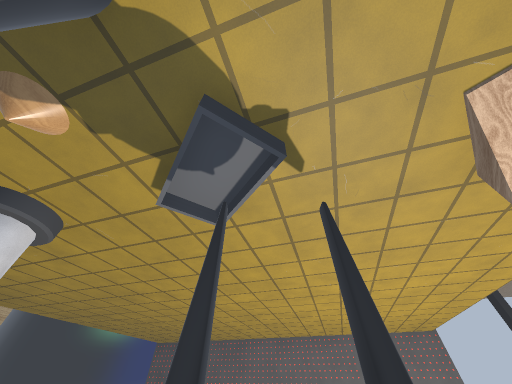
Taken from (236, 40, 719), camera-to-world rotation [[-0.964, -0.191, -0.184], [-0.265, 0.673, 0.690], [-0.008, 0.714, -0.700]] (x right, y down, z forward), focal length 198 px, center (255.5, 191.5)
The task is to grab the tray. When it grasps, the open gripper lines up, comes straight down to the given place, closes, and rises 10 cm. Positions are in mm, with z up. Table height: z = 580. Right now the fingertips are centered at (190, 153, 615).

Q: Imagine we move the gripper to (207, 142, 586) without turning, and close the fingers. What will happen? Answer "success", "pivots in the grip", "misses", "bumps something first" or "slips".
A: success
